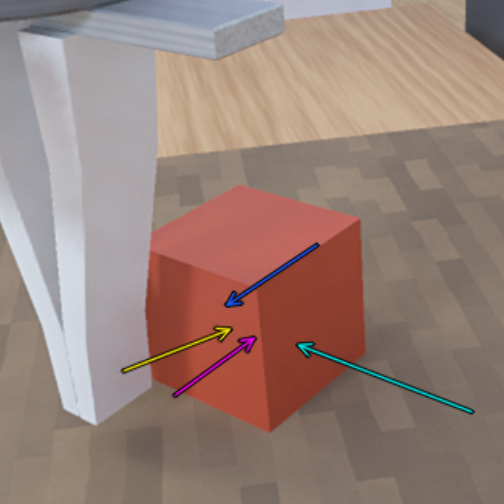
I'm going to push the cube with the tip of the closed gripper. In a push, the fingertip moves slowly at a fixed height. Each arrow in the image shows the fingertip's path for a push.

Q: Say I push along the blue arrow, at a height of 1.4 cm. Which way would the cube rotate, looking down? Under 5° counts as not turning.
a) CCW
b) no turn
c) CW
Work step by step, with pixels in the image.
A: The push goes from (317, 245) to (227, 304).
In the image, it goes mostly left.
The center of mass is at (253, 300). Projected to the push's height, it's at (255, 324).
The push's line passes above the center of mass.
Pushing left, above the center of mass, turns it counterclockwise.
Answer: a
